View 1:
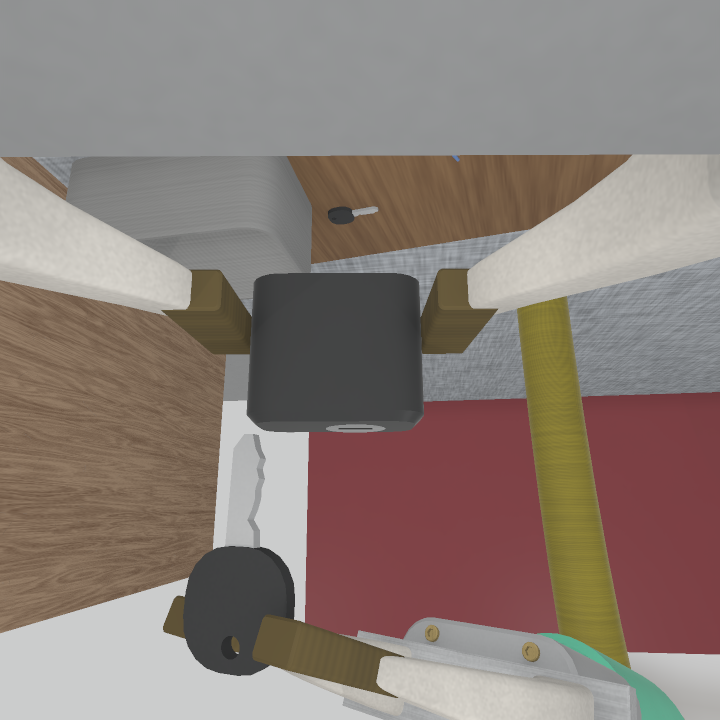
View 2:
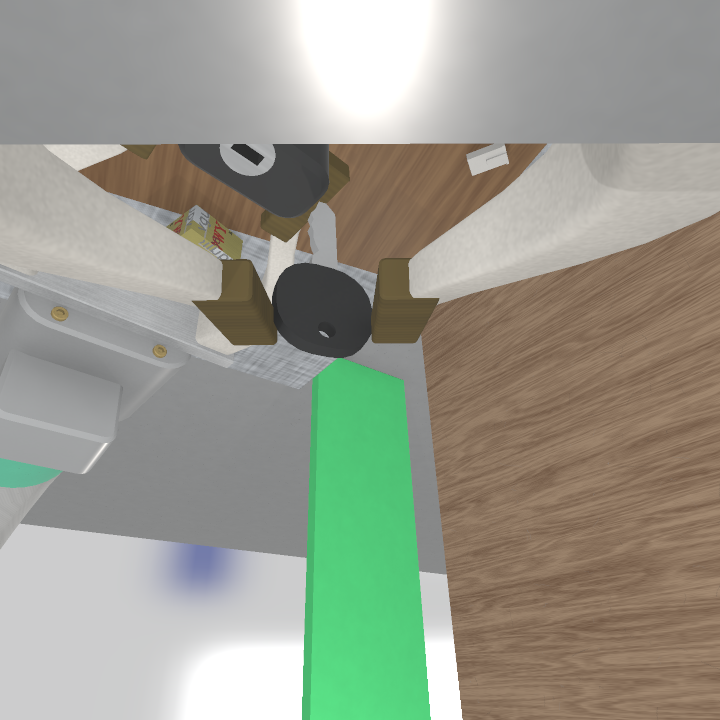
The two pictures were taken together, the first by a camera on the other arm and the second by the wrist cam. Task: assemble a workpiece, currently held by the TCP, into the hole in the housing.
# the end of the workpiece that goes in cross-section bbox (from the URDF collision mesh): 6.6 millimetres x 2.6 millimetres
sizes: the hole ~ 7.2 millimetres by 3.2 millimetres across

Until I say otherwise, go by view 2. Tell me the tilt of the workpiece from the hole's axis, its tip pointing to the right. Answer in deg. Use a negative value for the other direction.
-1
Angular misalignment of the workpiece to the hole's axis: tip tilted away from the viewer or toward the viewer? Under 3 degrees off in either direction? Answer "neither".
neither
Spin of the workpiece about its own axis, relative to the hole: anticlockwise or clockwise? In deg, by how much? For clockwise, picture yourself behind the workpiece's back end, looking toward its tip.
Anticlockwise, 18 degrees
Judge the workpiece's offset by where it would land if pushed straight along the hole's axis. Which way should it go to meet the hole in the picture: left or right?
Left
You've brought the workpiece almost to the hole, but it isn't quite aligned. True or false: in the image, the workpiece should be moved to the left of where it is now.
True
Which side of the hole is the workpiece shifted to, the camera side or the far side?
The far side, 12.0 mm.
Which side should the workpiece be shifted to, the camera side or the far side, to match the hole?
The camera side, 12.0 mm.
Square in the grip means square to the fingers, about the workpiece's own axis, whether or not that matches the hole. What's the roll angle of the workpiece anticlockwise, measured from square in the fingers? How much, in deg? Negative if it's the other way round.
-24
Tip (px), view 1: [251, 434]
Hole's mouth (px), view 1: [355, 428]
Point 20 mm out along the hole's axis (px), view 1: [355, 527]
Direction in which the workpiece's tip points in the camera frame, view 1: [0.02, -0.97, 0.26]
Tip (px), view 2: [320, 206]
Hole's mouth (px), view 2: [247, 152]
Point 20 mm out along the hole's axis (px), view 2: [239, 211]
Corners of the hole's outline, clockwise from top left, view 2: [237, 138], [264, 157], [257, 165], [230, 147]
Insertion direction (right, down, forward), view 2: [-0.04, -0.84, 0.55]
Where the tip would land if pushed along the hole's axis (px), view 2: [320, 203]
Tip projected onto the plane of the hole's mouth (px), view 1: [252, 428]
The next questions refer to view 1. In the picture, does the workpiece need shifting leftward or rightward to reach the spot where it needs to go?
It needs shifting rightward.
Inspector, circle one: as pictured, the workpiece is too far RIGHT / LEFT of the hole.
Left
